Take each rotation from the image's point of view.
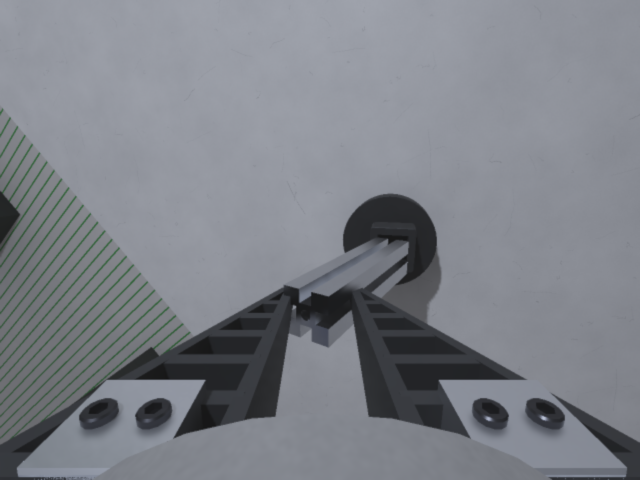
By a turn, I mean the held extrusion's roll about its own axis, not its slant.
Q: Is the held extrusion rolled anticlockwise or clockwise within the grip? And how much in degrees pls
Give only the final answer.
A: 0°
